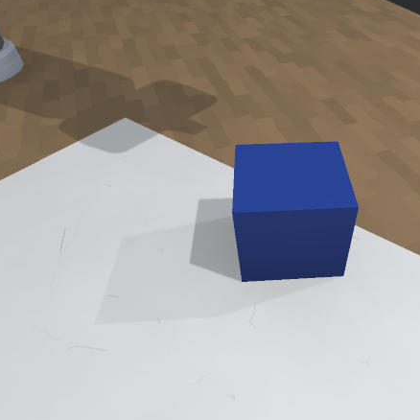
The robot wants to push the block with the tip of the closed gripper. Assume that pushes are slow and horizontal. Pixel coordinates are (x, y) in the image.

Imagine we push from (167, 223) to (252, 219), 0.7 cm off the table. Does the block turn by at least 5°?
Yes.
